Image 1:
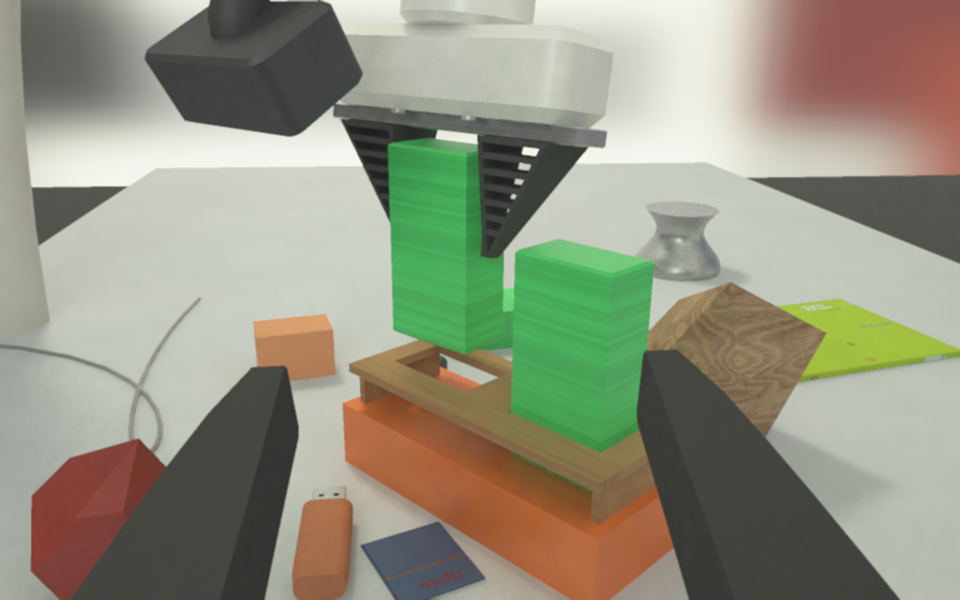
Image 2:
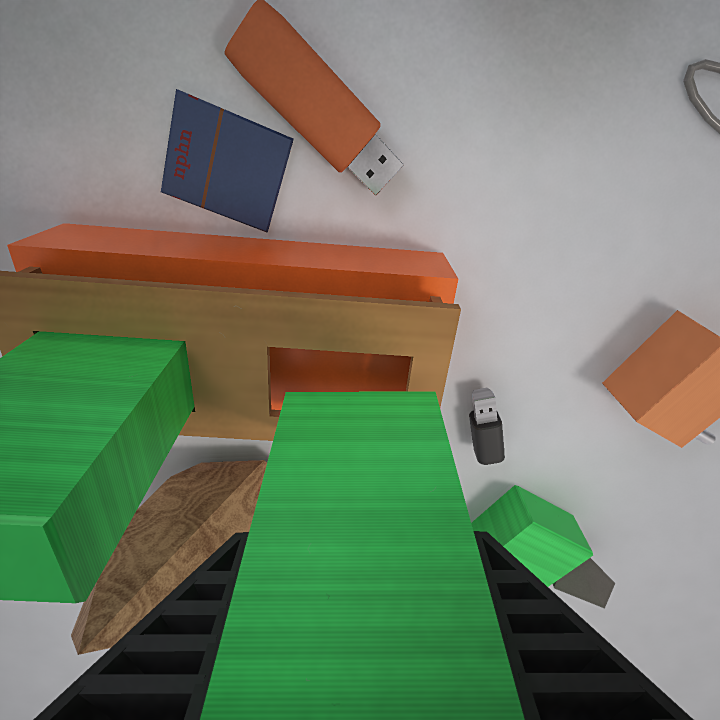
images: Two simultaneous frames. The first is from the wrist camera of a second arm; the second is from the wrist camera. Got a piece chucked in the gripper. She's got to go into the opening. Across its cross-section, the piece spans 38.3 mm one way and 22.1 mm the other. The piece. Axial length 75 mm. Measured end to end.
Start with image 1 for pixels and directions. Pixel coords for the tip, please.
[447, 336]
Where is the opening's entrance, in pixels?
[450, 366]
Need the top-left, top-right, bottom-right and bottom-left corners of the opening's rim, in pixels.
[394, 360], [438, 345], [508, 373], [464, 391]
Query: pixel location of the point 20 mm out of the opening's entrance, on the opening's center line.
[450, 318]
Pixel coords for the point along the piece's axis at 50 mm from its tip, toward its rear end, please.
[446, 212]
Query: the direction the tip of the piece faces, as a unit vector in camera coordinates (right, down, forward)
[-0.01, 0.95, 0.32]
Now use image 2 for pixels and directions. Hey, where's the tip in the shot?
[360, 423]
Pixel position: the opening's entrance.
[338, 387]
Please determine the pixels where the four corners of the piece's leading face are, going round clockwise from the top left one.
[290, 393], [430, 392], [425, 451], [296, 452]
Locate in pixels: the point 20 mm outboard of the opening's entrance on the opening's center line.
[334, 433]
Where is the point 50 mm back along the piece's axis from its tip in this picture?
[361, 608]
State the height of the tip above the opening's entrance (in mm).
10 mm
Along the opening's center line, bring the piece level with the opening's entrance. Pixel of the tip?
[360, 402]
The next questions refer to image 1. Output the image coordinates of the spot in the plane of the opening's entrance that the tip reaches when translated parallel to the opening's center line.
[447, 358]
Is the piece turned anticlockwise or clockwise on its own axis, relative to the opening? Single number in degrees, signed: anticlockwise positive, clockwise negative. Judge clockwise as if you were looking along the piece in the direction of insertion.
+5
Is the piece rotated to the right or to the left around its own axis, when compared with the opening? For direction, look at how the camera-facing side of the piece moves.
right
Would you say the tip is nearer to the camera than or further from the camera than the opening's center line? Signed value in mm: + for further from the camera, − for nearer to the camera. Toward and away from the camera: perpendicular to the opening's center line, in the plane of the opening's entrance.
+8
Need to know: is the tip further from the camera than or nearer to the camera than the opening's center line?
further
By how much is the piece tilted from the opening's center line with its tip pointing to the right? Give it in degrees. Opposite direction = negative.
0
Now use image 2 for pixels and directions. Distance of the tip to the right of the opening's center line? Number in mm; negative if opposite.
+7
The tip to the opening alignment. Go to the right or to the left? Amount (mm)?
left, 7 mm
